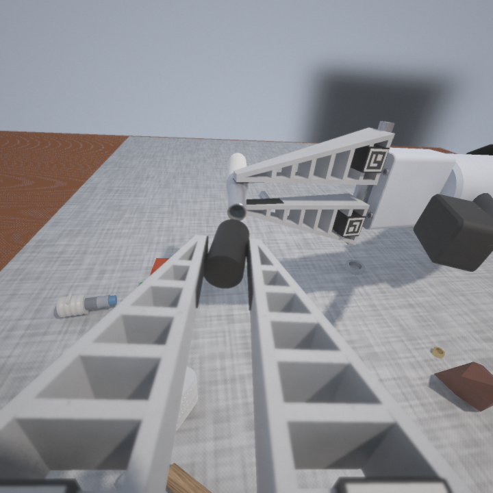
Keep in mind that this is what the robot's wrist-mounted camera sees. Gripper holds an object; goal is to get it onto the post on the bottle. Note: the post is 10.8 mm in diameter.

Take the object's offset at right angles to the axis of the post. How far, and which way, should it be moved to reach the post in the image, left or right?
1.8 mm right
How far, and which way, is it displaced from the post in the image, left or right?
1.8 mm left
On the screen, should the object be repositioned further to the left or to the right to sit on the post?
It should be repositioned further to the right.
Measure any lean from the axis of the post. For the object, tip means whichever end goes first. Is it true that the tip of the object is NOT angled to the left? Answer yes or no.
yes
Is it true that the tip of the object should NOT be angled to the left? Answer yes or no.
no
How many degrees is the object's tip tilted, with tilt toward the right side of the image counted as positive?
6°
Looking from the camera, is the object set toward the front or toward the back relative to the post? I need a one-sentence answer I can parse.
It is set toward the back.
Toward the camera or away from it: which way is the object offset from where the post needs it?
Away
